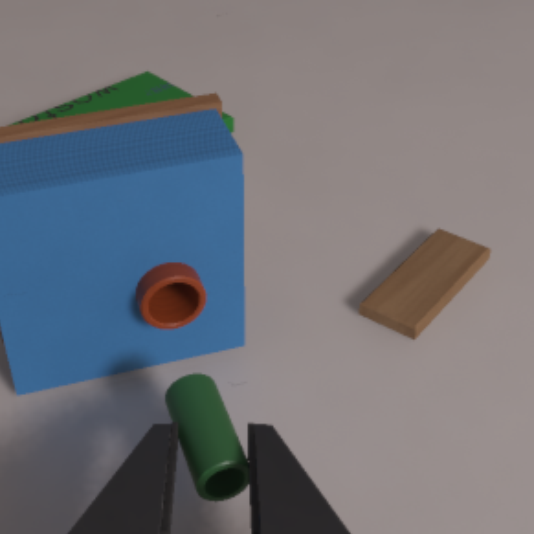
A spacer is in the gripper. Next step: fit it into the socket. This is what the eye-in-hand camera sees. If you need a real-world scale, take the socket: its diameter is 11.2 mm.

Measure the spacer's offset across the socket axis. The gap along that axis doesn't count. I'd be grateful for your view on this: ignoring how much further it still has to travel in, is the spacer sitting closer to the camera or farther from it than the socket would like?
farther
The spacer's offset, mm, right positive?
-3 mm
